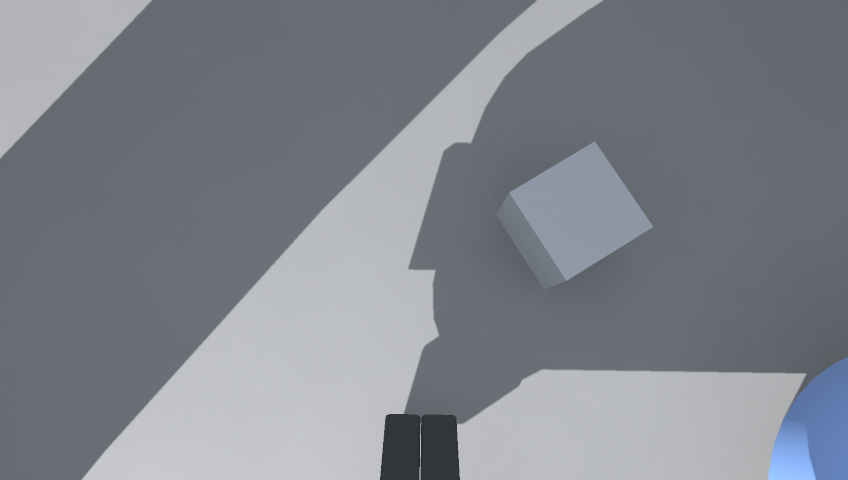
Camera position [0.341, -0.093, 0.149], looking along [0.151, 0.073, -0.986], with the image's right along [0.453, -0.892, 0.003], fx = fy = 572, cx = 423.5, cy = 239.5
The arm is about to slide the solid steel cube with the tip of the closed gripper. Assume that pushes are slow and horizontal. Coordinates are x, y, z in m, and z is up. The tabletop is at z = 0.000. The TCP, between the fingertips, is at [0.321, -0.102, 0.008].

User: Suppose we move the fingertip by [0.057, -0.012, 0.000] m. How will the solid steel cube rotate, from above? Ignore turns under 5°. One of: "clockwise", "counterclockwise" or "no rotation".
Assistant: counterclockwise
